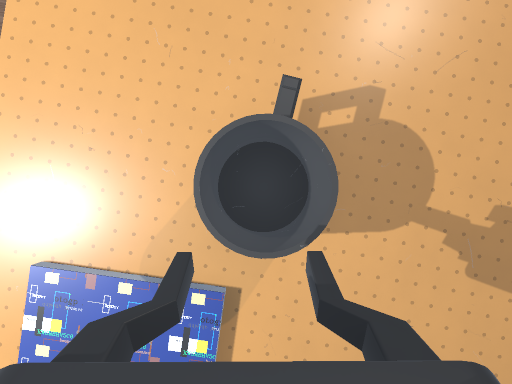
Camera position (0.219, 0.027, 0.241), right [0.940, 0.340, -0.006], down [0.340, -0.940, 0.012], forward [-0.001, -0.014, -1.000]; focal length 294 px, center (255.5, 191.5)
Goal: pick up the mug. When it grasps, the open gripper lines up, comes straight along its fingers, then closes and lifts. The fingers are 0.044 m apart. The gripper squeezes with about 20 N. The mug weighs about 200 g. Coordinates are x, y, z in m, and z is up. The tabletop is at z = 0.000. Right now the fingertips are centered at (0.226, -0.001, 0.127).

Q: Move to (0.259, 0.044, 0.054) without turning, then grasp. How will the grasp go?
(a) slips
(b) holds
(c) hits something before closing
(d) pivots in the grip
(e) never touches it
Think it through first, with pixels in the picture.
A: Open fingertips: (291, 185) and (360, 185)
Their height above the table: 0.054 m
Way in: clear.
The fingers overlap it by 0.030 m from their tips.
Width at the pads: 0.005 m
Once gripped, the pads press on it head-on.
Weight: about 200 g
Center of mass: (266, 178)
The pads can hold that.
Answer: b

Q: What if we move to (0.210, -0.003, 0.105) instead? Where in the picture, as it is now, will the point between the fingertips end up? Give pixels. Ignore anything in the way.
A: (218, 242)
